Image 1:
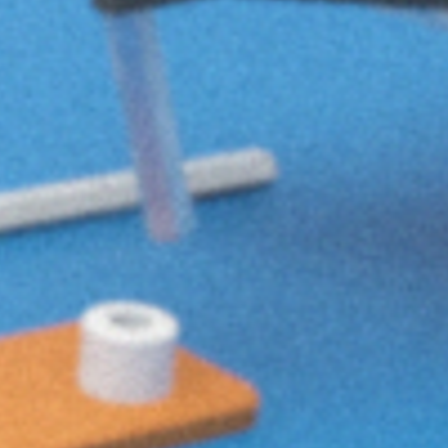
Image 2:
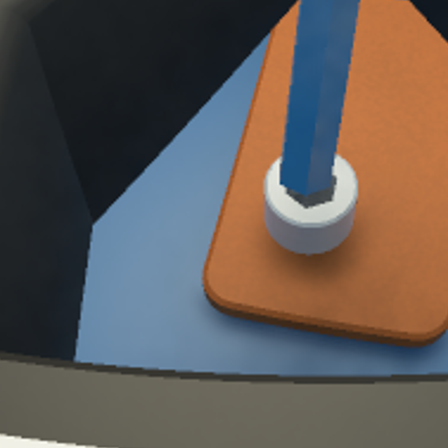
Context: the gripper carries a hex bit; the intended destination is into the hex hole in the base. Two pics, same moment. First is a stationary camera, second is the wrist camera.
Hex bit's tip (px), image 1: (171, 231)
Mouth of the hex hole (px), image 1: (130, 320)
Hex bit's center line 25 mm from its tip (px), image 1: (135, 48)
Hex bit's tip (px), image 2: (304, 178)
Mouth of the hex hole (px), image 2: (311, 185)
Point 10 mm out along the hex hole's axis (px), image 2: (314, 143)
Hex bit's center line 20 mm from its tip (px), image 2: (325, 29)
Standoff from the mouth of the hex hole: 10.7 mm
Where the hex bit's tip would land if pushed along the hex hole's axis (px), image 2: (301, 220)
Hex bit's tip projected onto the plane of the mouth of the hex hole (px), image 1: (163, 314)

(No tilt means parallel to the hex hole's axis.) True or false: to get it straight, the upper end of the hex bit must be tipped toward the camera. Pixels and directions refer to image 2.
True

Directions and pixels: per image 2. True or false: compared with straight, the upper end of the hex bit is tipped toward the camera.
False

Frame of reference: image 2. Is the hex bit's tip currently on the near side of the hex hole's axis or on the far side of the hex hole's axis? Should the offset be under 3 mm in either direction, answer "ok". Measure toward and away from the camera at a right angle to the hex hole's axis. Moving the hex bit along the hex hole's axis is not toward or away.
Near side

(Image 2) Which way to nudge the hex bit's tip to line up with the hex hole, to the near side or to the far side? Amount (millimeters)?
Far side, 4.9 mm

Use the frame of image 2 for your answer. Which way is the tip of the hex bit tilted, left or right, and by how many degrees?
Left, 3 degrees

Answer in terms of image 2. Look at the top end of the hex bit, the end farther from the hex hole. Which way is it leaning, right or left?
Right

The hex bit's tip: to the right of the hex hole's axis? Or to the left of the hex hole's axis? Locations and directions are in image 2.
Left

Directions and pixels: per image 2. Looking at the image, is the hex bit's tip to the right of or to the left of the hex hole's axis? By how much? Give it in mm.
Left, 0.8 mm

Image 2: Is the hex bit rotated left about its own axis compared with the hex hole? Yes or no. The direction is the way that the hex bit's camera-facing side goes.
No

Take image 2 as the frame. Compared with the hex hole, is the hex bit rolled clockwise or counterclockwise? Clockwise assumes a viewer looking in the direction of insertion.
Counterclockwise
